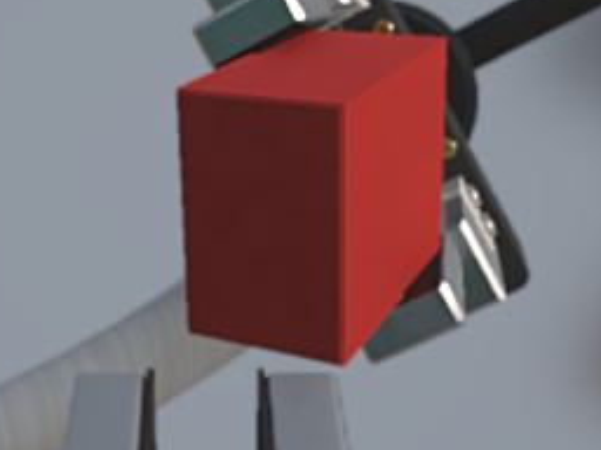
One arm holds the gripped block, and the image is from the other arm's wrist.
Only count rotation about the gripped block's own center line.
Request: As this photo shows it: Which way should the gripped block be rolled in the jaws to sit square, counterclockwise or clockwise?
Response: Counterclockwise
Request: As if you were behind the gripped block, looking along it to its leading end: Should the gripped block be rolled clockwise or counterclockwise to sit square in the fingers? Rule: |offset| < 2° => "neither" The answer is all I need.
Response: Clockwise
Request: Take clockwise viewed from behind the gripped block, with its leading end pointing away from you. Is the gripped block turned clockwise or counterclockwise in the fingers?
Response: Counterclockwise
